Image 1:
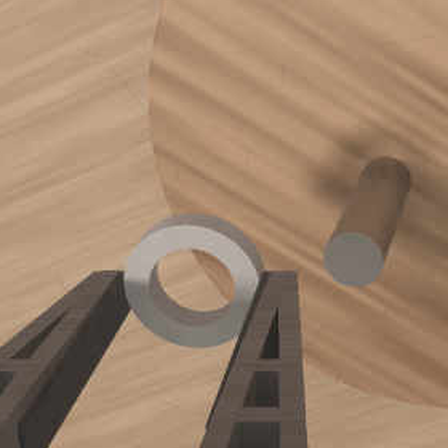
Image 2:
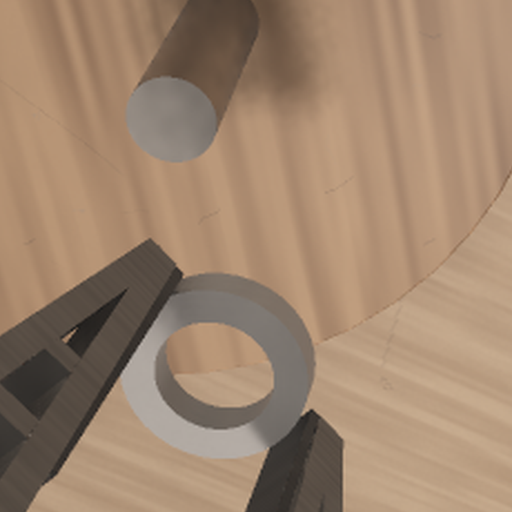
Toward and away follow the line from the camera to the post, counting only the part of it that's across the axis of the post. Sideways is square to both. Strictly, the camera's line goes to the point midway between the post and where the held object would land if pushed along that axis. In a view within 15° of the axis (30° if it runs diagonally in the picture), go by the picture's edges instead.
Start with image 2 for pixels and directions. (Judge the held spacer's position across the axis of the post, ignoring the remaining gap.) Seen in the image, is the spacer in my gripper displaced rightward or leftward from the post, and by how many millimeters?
Rightward, 13.9 mm
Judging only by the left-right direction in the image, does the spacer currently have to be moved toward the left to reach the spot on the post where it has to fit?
Yes
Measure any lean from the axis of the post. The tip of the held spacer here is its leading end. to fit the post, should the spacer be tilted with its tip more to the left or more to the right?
left
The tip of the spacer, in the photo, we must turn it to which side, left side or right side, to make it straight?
left
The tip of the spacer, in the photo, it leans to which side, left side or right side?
right
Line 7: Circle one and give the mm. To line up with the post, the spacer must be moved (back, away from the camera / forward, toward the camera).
Forward, toward the camera, 14.1 mm
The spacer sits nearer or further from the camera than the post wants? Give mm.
Further, 14.1 mm.
